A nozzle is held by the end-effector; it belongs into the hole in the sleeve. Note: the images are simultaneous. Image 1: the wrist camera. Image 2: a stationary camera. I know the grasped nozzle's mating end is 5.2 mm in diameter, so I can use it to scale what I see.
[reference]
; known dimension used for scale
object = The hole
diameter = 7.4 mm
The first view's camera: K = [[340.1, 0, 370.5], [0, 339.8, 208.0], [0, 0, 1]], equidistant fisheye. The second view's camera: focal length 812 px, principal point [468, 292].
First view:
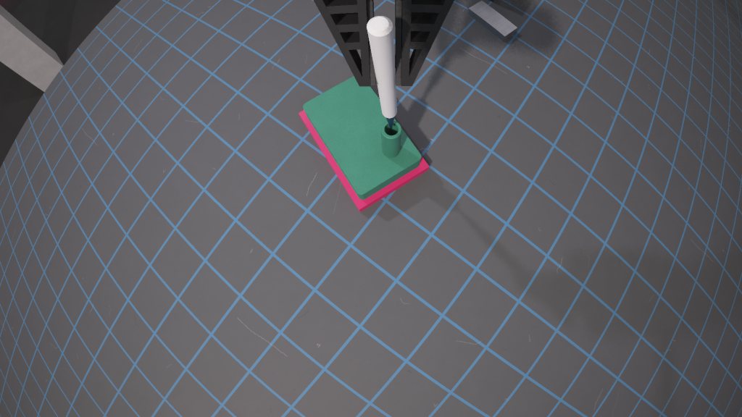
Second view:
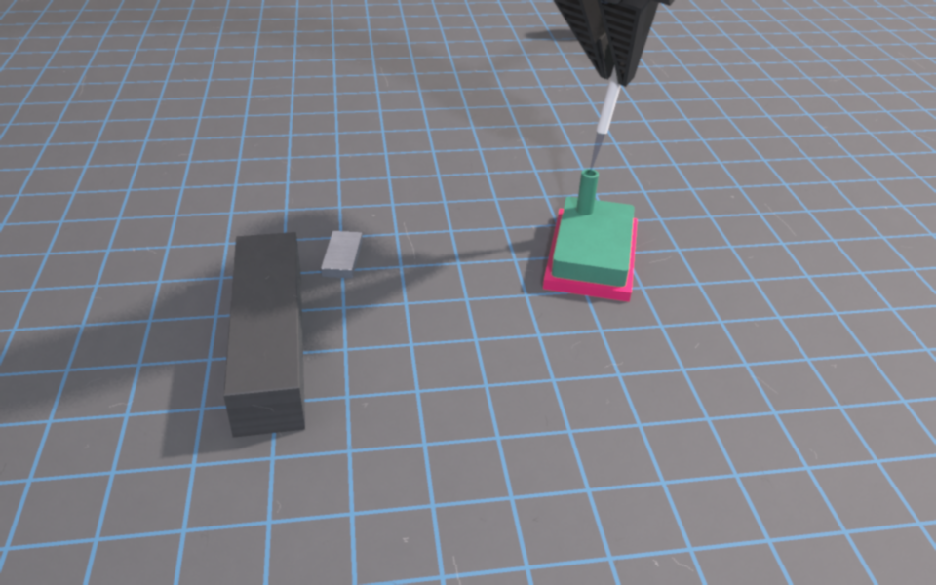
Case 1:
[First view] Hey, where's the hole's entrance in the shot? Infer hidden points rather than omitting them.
[391, 129]

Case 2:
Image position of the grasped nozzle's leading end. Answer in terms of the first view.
[391, 127]

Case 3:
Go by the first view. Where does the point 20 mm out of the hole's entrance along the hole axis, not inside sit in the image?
[391, 110]

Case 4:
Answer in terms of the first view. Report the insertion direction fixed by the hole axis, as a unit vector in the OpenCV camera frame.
[0.05, 0.22, 0.97]

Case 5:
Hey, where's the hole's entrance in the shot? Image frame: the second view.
[590, 172]

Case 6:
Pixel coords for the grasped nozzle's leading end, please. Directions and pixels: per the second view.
[590, 170]

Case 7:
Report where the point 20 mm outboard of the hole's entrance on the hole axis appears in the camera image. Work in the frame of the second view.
[594, 143]

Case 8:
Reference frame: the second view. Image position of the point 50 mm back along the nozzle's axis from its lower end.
[612, 93]

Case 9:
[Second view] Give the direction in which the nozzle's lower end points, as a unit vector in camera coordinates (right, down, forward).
[-0.18, 0.82, 0.54]

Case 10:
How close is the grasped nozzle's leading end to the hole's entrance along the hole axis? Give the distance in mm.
2 mm

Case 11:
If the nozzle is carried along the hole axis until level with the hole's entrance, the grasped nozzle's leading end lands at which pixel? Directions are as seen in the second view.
[590, 172]

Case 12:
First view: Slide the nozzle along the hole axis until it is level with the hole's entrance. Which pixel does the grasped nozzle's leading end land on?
[391, 129]

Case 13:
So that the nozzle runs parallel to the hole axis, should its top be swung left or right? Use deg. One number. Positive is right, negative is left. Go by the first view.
2

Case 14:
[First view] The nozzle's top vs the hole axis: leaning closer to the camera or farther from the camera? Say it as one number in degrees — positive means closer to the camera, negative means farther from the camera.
10

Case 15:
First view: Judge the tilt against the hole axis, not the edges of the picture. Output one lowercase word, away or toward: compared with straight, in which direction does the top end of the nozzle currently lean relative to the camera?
toward

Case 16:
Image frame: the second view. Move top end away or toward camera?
toward

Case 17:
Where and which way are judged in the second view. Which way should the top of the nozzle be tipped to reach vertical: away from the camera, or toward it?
toward
